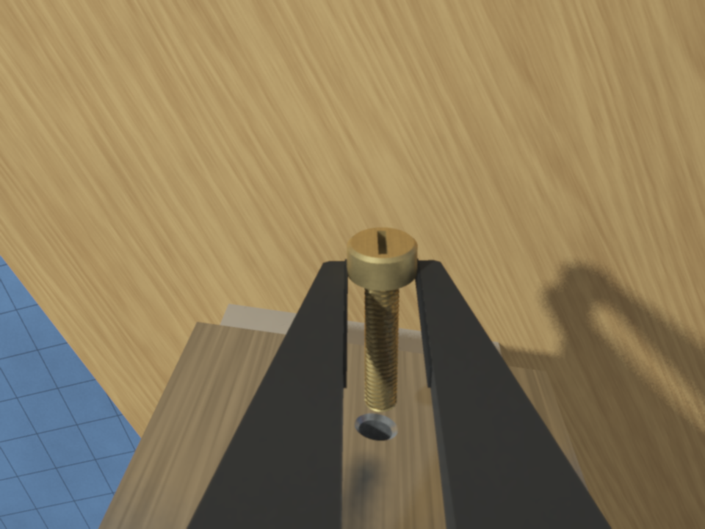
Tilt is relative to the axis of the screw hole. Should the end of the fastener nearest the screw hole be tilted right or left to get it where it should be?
left
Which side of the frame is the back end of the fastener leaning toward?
Left
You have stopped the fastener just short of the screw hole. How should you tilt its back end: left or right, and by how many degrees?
Right, 8°
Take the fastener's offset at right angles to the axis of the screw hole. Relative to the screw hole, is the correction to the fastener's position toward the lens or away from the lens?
Away from the lens
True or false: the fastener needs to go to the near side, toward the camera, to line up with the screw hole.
False
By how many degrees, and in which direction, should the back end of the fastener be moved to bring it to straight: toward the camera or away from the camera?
7°, away from the camera
